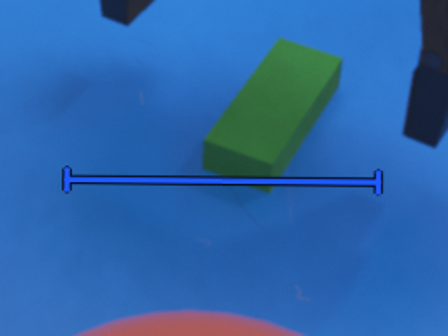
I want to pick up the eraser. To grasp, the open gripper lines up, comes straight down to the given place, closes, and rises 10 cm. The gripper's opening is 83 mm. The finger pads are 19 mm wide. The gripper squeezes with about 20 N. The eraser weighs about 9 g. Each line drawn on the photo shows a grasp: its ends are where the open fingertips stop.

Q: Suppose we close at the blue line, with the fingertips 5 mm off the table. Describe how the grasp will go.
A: It slips out as the fingers close.
